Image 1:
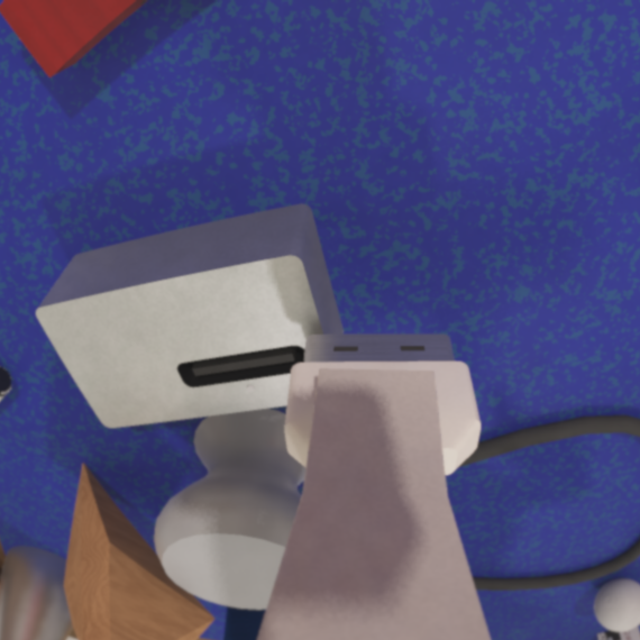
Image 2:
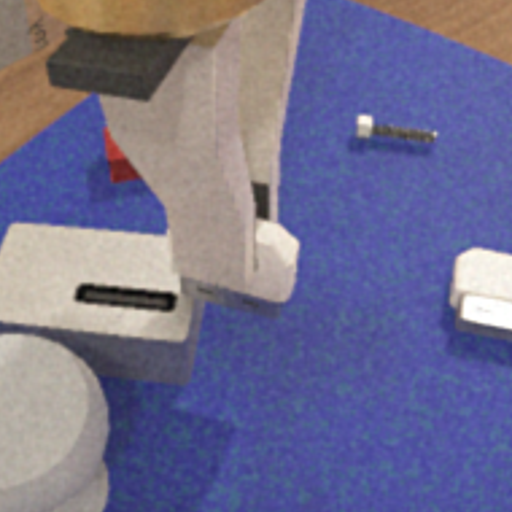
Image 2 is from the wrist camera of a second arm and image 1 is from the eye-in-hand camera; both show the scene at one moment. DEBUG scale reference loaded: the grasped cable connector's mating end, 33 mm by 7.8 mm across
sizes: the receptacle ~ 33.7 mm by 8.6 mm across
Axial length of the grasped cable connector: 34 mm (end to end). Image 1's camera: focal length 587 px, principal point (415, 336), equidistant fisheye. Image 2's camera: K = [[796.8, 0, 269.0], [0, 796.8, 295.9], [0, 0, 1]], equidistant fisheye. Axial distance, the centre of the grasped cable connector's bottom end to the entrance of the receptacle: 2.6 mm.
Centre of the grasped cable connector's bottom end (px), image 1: (378, 346)
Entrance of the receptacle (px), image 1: (241, 367)
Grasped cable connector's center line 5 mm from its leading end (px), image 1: (378, 361)
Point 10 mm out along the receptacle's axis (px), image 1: (235, 396)
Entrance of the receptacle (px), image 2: (125, 297)
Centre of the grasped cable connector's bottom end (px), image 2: (231, 298)
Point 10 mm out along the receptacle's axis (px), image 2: (121, 277)
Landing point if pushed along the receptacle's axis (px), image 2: (231, 303)
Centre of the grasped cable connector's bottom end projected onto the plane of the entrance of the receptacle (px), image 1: (378, 339)
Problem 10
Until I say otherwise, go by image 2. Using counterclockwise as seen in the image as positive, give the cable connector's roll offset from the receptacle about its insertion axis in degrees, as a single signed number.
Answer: -11
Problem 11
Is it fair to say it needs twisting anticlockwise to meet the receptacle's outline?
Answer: Yes
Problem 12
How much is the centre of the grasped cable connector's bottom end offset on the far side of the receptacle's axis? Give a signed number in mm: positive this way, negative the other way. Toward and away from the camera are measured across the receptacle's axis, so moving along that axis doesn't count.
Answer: -6.1
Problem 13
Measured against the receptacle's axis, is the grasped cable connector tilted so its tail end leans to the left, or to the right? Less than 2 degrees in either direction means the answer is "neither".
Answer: neither
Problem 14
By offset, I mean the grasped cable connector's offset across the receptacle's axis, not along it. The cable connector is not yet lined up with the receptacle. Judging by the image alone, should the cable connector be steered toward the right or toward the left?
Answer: Toward the left
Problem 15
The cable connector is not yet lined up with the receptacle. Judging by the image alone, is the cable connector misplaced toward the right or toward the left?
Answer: Toward the right
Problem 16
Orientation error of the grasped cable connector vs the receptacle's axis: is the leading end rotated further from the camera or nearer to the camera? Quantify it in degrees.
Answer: 1 degree further
